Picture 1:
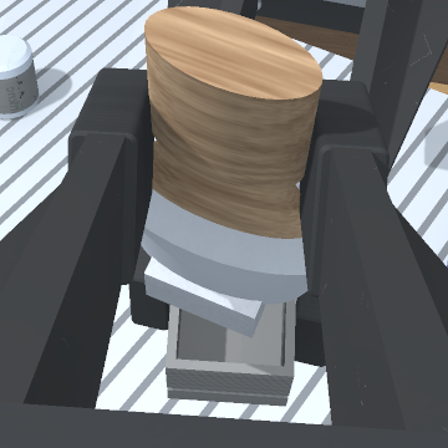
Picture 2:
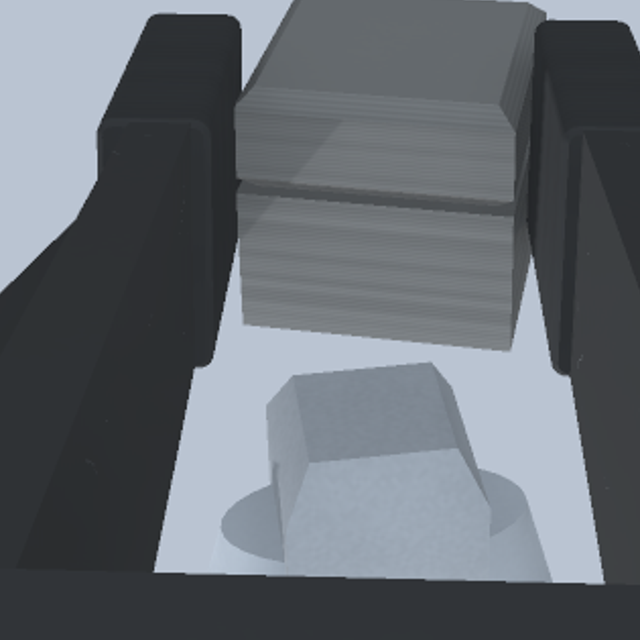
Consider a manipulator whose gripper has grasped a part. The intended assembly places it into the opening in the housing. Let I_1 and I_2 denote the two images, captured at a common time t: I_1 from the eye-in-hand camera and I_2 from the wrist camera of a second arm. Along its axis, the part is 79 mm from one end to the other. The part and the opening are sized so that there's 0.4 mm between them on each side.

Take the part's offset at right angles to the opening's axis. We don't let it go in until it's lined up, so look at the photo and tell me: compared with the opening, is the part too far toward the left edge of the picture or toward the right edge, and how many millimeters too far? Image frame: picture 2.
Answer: Toward the left edge, 2.8 mm
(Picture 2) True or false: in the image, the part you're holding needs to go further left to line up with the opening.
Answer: False
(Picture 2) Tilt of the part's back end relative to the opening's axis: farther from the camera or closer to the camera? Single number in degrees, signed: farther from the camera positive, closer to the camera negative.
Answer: 0
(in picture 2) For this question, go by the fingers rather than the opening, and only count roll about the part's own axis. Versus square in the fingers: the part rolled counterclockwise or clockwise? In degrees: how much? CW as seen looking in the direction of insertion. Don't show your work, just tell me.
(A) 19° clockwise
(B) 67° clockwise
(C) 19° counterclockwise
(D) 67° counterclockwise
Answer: A
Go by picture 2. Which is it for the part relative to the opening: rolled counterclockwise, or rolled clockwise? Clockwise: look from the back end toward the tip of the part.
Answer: clockwise
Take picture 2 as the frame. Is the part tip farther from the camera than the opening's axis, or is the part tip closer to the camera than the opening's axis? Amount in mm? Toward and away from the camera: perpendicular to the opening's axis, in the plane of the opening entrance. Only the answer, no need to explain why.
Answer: 0.5 mm farther
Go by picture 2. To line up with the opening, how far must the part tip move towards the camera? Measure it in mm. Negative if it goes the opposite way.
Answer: 0.5
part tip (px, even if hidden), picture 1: (220, 277)
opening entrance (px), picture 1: (232, 310)
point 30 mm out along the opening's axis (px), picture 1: (237, 253)
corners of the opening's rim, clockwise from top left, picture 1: (183, 257), (287, 263), (284, 366), (175, 358)
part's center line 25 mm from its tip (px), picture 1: (222, 223)
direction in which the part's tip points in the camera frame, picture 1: [0.02, 0.49, 0.87]
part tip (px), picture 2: (372, 410)
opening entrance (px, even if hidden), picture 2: (398, 266)
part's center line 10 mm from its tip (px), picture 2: (374, 488)
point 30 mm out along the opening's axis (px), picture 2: (401, 510)
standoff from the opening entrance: 17.6 mm
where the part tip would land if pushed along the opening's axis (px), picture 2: (370, 263)
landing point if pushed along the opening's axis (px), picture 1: (218, 309)
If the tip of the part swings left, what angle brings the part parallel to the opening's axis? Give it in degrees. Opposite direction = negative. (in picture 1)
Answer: 0
